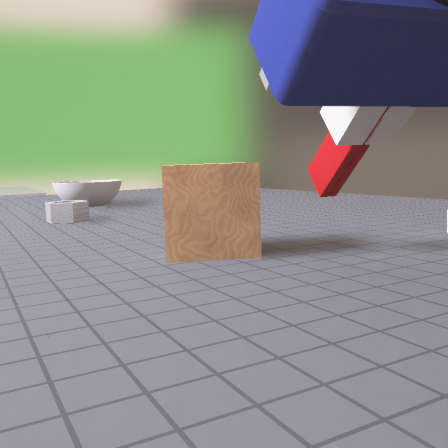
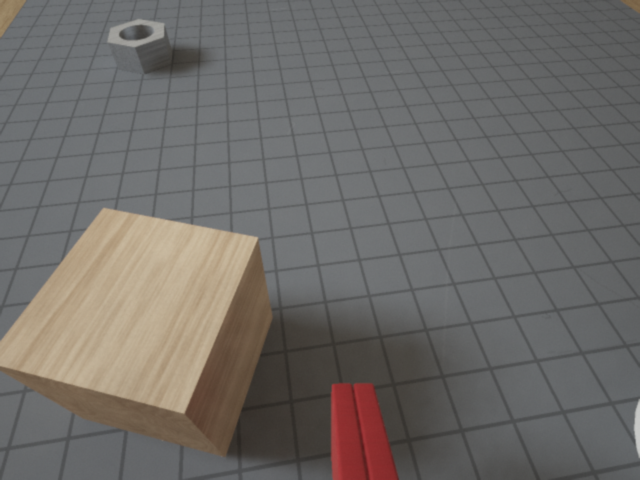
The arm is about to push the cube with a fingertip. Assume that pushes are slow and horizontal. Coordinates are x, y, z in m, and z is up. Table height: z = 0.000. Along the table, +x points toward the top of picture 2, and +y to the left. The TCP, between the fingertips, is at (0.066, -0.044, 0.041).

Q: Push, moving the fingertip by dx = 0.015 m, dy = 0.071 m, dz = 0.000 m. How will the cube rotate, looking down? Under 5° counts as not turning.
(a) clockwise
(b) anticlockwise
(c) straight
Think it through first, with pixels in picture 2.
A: The push goes from (351, 417) to (110, 362).
In picture 2, it goes mostly left.
The center of mass is at (165, 333). Projected to the push's height, it's at (152, 315).
The push's line passes below the center of mass.
Pushing left, below the center of mass, turns it clockwise.
Answer: a

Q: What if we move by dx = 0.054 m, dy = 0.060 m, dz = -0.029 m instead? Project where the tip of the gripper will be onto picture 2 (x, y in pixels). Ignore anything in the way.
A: (194, 296)

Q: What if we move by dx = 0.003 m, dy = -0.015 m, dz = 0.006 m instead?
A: (408, 400)
